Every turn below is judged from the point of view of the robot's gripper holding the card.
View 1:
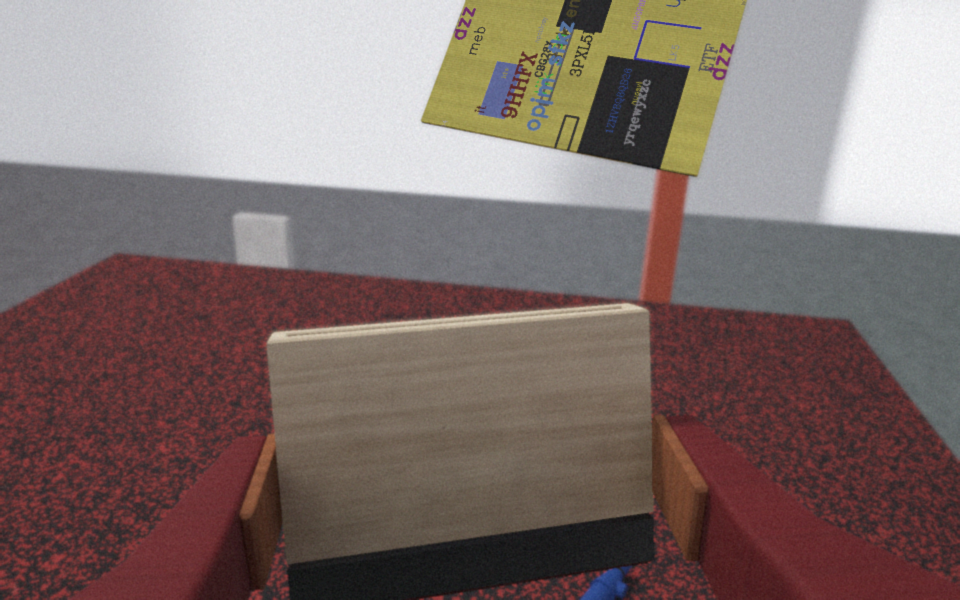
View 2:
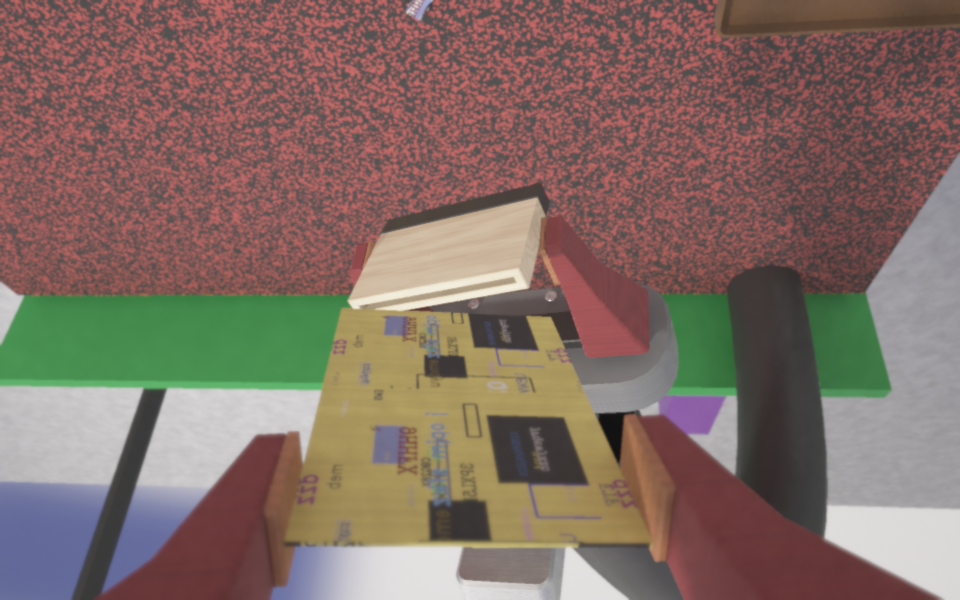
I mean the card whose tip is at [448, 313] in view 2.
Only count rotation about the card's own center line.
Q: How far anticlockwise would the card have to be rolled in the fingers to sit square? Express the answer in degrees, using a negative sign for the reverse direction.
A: 5
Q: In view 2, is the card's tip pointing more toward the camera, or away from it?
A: away
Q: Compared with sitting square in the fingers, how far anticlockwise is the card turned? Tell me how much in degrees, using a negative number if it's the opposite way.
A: -5
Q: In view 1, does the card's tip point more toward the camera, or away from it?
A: toward
